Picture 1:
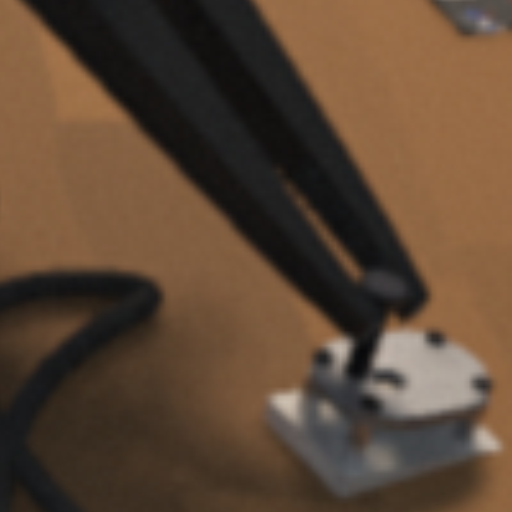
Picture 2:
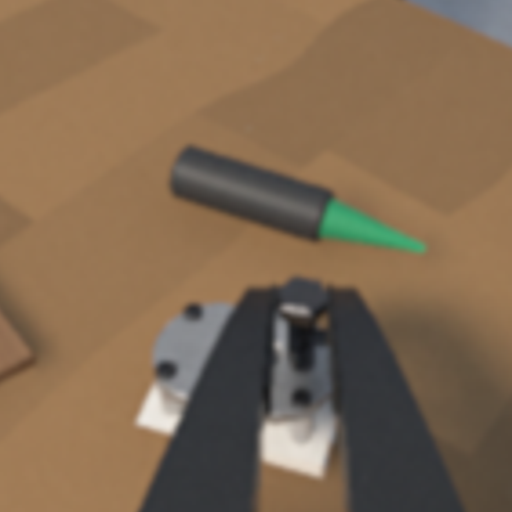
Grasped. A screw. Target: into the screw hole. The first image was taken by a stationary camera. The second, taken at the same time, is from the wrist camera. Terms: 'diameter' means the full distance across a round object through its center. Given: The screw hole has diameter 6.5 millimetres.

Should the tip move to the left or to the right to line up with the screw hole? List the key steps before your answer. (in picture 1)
Tip at (355, 374), screw hole at (389, 379)
Gap along the axis ≈ 1.6 mm
Pushed straight in, it lands at (353, 380)
Its miss has a component of 33.9 px to the left
Scale that way ≈ 4.93 px/mm
Offset = 33.9 / 4.93 = 6.9 mm
=> right

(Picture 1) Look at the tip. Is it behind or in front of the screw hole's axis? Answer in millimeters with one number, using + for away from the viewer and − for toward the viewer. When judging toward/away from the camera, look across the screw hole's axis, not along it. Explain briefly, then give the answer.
Picture 1: tip at (355, 374), screw hole at (389, 379)
Picture 2: tip at (301, 363), screw hole at (266, 354)
Let g be the gap along the axis, d the offset away from picture 1's camera, and s the offset to the right in picture 1
s ≈ -6.9 mm
In picture 1 it looks -1.0 mm out along the axis: 0.86 g + 0.51 d = -1.0
In picture 2 it looks 7.3 mm across the axis (right is positive): -0.89 d - 0.45 s = 7.3
Solving: g = 1.6 mm, d = -4.7 mm
=> -4.7

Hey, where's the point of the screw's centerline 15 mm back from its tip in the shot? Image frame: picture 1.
(376, 311)

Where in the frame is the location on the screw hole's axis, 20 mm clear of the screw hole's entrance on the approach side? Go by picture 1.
(417, 296)

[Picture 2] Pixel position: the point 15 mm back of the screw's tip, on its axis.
(302, 315)

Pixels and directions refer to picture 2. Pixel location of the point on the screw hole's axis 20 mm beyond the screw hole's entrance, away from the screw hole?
(263, 290)

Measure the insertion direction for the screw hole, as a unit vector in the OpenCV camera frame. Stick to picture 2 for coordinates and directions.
[0.00, 0.72, 0.69]

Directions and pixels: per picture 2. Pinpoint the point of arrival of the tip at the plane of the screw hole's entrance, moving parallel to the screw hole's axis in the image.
(301, 368)
